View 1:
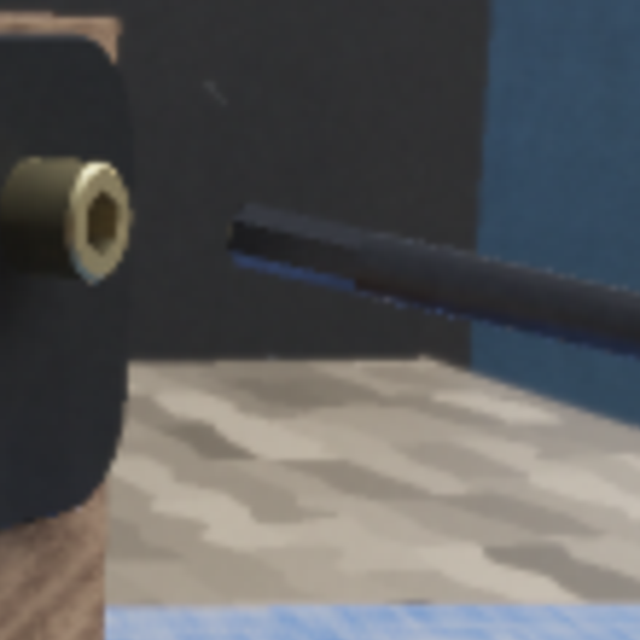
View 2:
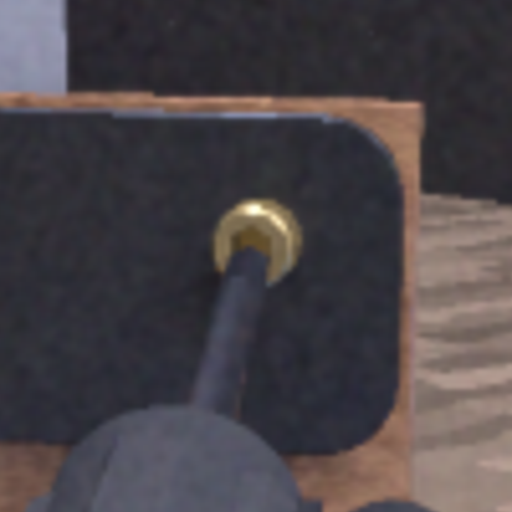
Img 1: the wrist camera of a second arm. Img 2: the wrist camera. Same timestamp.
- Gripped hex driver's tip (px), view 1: (239, 233)
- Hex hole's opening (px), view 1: (102, 222)
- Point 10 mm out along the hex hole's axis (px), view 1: (221, 233)
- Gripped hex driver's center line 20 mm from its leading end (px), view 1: (498, 293)
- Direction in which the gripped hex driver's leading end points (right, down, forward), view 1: [-0.89, -0.30, 0.34]
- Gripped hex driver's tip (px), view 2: (249, 266)
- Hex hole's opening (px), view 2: (251, 249)
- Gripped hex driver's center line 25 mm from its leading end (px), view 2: (225, 352)
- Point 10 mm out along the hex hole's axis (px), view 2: (233, 264)
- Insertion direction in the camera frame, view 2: [0.15, -0.29, 0.95]
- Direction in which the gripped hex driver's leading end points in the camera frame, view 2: [0.06, -0.42, 0.91]
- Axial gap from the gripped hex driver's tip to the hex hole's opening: 10 mm
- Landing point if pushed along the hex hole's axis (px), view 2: (267, 250)
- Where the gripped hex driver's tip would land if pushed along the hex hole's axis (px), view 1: (114, 222)
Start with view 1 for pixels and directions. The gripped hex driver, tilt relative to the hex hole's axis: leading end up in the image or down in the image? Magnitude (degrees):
7.3° up
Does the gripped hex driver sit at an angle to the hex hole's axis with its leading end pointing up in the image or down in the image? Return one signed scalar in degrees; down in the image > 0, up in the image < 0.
-7.3
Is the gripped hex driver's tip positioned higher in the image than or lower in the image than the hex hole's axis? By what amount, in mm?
0 mm
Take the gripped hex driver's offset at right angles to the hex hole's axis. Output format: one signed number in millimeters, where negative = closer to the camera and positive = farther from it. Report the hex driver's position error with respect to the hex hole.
2
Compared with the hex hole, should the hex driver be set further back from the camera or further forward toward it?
Further forward
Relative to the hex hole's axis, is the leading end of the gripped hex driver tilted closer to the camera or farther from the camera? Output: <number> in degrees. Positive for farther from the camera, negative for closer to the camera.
-6.0
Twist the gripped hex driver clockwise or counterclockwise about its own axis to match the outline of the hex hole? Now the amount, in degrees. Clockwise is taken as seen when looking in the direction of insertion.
Can't tell exactly from this view: somewhere between 20.0° clockwise and 8.0° counterclockwise. I'd look again from closer, or from another side.
